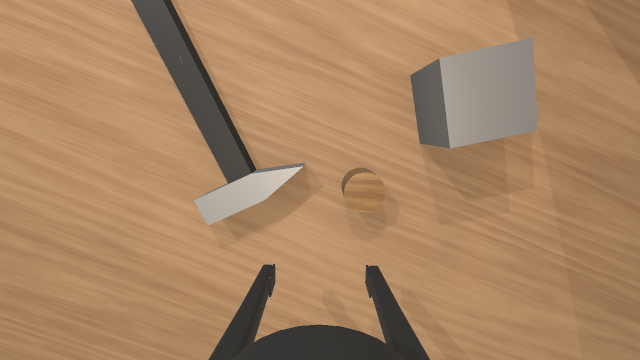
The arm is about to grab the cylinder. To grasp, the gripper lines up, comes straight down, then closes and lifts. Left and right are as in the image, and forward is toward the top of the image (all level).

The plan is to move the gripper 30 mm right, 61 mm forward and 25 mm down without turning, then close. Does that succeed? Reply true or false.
false

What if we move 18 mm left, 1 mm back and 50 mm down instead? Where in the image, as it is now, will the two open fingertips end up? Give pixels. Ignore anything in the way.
(263, 241) and (333, 242)

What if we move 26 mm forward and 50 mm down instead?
(285, 209) and (356, 209)

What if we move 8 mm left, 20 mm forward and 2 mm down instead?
(261, 240) and (352, 241)
